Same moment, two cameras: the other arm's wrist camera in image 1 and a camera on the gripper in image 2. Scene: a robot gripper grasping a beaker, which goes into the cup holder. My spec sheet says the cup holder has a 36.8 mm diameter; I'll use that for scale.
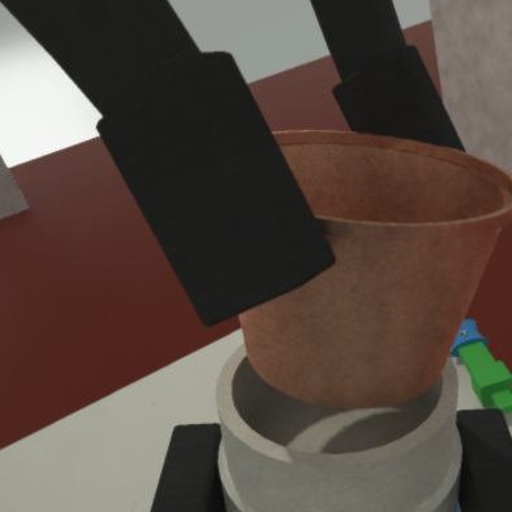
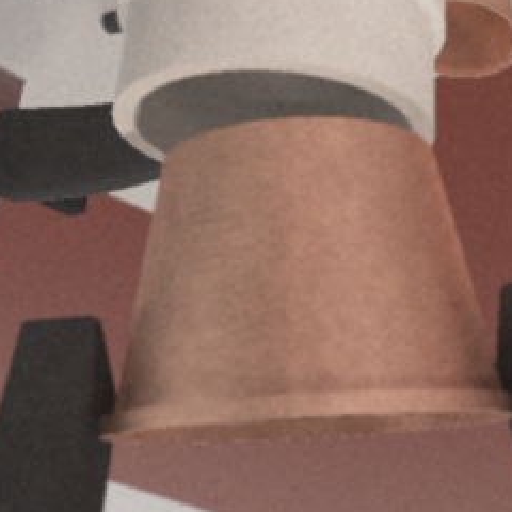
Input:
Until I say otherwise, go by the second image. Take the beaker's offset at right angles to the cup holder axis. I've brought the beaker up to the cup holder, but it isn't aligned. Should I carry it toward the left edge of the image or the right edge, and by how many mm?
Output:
The left edge, 3 mm

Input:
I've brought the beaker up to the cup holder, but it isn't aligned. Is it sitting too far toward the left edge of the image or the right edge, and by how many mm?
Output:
The right edge, 3 mm

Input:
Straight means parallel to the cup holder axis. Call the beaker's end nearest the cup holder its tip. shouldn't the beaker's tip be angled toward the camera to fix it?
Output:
no

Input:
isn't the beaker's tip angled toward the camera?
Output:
yes

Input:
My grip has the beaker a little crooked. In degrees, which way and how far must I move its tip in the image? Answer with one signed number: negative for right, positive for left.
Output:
-6°

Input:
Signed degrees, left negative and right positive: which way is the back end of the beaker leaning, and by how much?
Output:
+6°
